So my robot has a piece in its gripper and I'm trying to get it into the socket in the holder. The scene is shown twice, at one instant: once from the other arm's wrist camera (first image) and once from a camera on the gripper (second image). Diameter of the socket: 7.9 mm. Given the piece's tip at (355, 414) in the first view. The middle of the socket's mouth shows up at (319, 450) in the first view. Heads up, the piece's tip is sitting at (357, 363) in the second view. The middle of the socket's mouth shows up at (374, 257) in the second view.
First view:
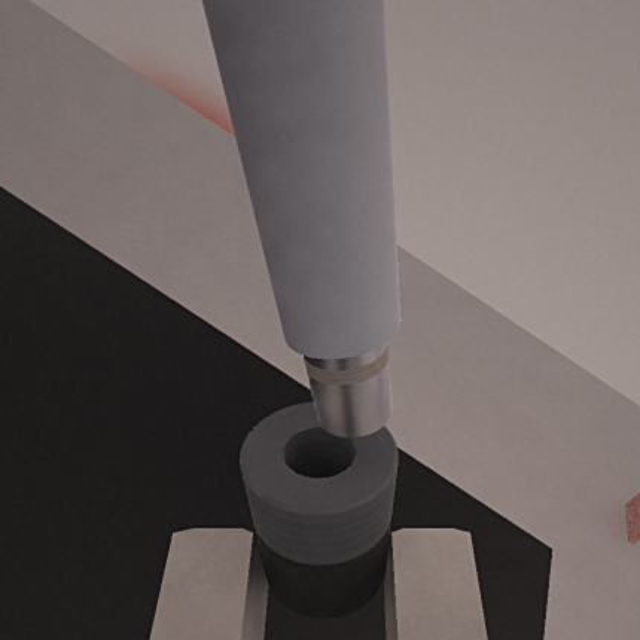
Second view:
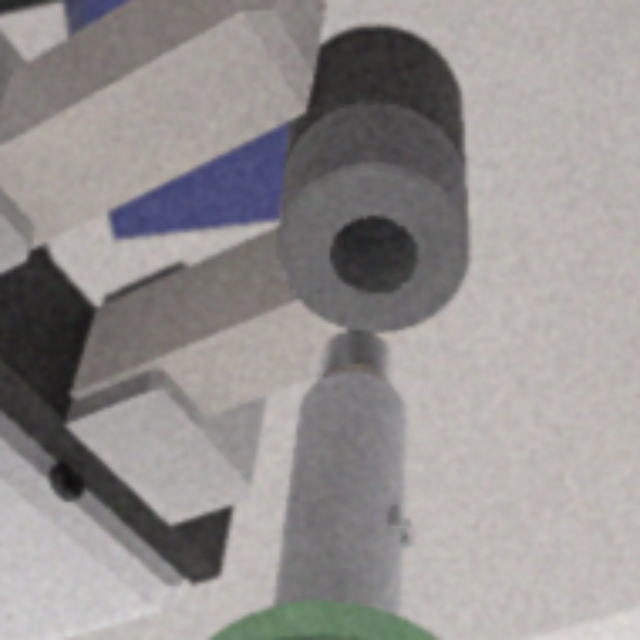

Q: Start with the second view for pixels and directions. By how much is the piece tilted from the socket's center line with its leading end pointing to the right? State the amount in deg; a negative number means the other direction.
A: 1
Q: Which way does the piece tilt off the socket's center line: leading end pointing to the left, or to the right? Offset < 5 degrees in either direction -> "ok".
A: ok
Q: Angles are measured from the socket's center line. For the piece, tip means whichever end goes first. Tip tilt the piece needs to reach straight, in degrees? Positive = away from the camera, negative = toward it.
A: -8°
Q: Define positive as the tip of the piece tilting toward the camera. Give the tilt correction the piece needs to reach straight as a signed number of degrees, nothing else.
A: 8
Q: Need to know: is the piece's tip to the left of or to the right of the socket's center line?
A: Left
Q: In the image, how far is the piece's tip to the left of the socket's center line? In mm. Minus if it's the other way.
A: 1.2
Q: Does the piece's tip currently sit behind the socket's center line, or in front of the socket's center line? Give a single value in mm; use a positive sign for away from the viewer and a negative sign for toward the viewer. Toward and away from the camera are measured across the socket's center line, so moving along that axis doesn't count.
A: 5.1
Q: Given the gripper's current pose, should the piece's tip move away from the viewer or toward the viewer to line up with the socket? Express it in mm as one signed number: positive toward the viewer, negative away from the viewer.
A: 5.1
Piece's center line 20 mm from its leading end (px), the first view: (316, 154)
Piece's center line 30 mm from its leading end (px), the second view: (339, 593)
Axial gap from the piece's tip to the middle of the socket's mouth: 8.2 mm
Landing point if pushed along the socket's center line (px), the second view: (359, 303)
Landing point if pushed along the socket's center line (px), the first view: (353, 475)
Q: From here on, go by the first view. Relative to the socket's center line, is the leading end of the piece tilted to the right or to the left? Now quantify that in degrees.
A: Right, 8 degrees
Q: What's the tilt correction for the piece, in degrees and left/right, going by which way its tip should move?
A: 8° left
